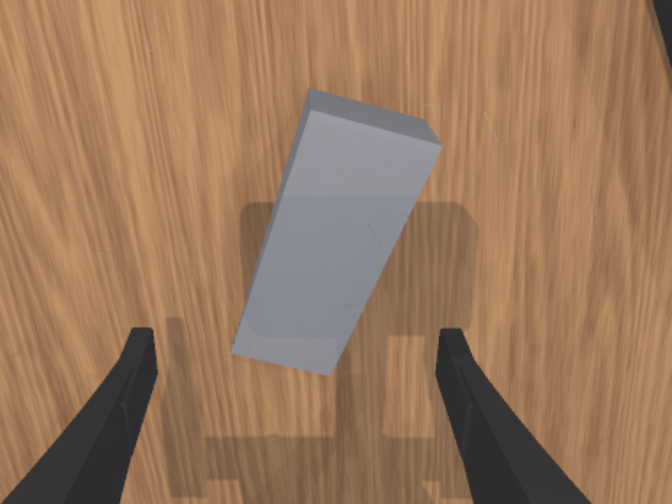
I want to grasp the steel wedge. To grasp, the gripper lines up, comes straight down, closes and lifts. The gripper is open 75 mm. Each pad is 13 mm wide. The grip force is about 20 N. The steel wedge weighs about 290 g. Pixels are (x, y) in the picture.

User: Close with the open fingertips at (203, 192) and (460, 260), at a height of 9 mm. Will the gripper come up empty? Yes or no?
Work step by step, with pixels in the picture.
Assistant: Way in: clear.
The fingers overlap it by 6 mm from their tips.
Width at the pads: 32 mm
Once gripped, the pads press on it head-on.
Weight: about 290 g
Center of mass: (332, 221), 0 mm horizontally from the middle of where it's gripped
The pads can hold that.
Answer: No
